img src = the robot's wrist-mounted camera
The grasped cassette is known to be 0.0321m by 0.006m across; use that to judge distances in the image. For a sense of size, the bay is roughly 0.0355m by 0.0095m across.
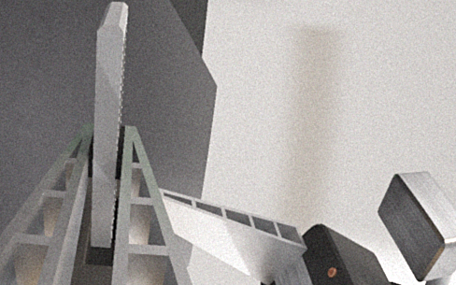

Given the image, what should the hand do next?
It's lined up and straight, so guide it straight in.
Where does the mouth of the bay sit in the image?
(104, 227)
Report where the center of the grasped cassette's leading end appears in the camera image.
(104, 216)
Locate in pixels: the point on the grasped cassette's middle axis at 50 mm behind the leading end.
(111, 77)
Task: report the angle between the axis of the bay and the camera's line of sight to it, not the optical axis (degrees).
48.1°
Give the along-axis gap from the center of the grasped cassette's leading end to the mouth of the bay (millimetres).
4.8 mm
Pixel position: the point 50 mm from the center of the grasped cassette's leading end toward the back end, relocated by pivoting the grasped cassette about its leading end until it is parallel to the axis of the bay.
(111, 77)
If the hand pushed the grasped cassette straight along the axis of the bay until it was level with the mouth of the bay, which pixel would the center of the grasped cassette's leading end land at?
(104, 227)
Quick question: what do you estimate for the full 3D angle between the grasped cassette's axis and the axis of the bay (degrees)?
0.0°
